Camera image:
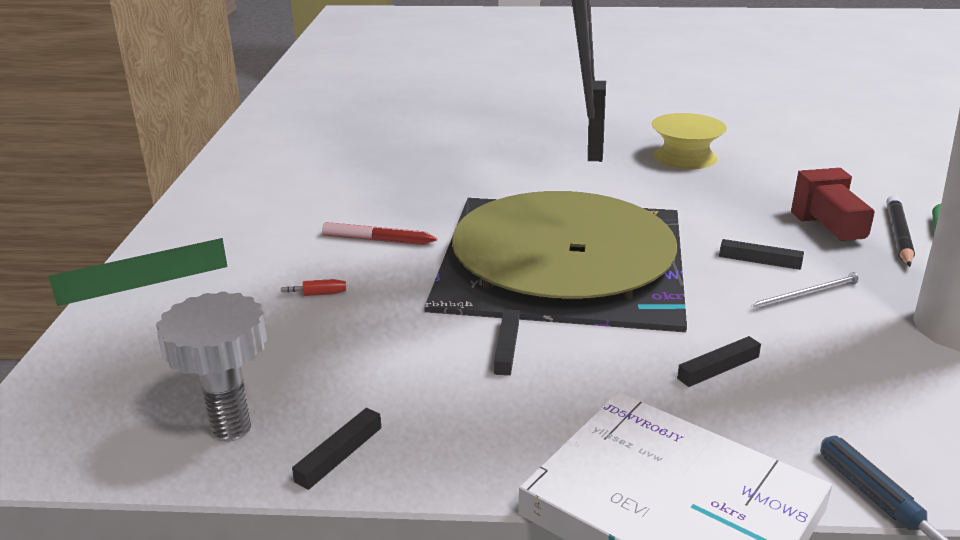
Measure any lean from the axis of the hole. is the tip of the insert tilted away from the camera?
yes
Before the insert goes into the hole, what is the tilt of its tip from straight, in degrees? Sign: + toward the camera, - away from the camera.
-17°
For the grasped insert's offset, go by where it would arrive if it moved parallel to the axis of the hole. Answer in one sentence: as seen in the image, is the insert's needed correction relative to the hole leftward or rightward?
Its needed correction is leftward.
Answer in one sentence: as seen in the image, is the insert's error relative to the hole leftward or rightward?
Its error is rightward.
